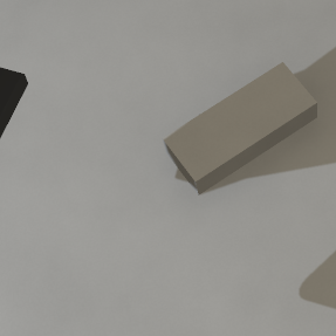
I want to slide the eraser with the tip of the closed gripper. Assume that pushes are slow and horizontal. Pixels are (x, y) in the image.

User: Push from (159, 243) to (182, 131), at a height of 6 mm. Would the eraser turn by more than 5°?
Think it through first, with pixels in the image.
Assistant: In the image, it goes mostly up.
The center of mass is at (241, 127).
The push's line passes left of the center of mass.
Pushing up, left of the center of mass, turns it clockwise.
Answer: Yes
